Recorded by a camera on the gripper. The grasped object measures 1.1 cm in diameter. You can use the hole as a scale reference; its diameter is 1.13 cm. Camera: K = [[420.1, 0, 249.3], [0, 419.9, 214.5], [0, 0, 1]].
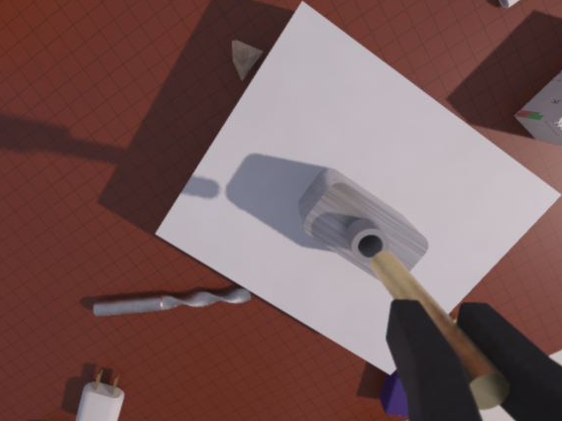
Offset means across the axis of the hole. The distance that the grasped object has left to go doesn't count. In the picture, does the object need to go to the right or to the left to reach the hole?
It needs to go to the left.
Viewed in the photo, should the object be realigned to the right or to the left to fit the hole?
Left
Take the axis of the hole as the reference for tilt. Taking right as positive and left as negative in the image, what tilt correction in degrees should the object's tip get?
4°
